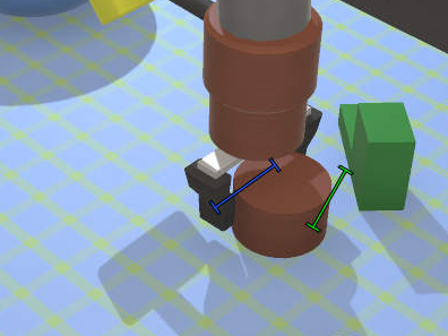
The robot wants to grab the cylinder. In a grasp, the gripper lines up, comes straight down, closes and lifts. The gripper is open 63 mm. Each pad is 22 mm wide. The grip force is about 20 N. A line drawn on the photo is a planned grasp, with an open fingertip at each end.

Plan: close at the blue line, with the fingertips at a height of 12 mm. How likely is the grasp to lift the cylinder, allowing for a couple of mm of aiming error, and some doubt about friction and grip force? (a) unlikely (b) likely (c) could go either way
a
